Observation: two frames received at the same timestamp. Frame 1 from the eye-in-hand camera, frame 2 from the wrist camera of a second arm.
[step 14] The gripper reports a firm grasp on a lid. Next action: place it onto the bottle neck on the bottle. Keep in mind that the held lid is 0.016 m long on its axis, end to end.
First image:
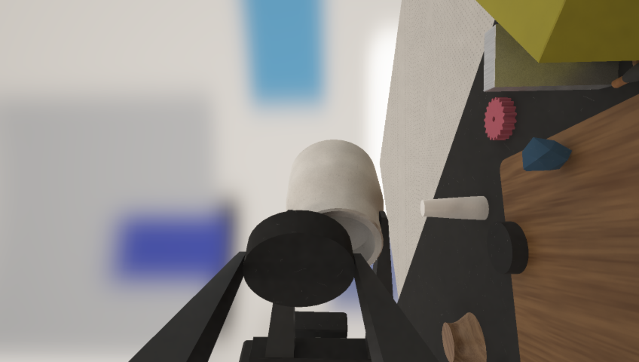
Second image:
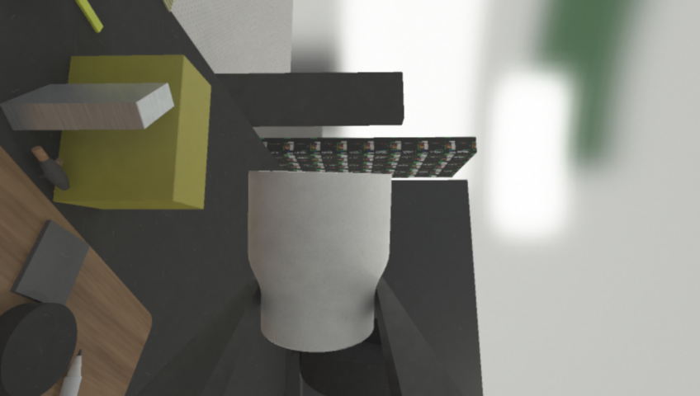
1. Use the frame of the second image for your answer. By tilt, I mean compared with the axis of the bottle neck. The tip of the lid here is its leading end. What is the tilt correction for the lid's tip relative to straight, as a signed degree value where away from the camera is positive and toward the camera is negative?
-3°
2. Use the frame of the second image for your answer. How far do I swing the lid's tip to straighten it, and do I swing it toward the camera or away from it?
3°, toward the camera
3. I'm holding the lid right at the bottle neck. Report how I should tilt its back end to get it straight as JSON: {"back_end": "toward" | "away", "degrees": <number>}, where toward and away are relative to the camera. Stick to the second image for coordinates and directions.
{"back_end": "away", "degrees": 3}
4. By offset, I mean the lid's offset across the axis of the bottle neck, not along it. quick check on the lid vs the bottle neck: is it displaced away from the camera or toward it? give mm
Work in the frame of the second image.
away from the camera, 3 mm
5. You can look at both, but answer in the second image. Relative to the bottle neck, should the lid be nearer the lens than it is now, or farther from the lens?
Nearer
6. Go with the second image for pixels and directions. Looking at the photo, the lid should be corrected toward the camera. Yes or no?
Yes
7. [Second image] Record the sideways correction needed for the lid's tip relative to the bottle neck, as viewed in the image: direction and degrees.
Left, 2°
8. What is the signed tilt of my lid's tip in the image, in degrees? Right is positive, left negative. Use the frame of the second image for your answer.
2°
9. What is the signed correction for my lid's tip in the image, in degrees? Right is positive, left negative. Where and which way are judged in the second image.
-2°
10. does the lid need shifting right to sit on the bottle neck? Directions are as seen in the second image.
no
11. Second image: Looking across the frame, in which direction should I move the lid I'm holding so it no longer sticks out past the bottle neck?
To the left.
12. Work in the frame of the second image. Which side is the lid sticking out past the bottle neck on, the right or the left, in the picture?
right
